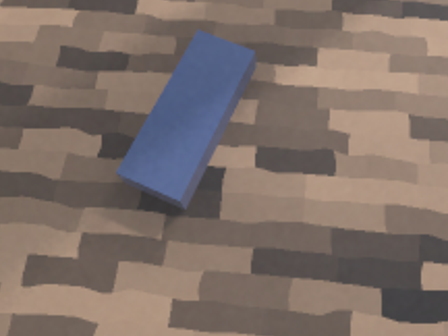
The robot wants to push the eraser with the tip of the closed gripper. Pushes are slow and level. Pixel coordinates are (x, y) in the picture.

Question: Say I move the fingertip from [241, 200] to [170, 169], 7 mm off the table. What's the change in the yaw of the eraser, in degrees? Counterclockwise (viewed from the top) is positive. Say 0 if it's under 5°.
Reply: -23

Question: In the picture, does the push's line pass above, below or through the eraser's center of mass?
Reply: Below it

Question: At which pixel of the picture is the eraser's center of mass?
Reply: [192, 115]
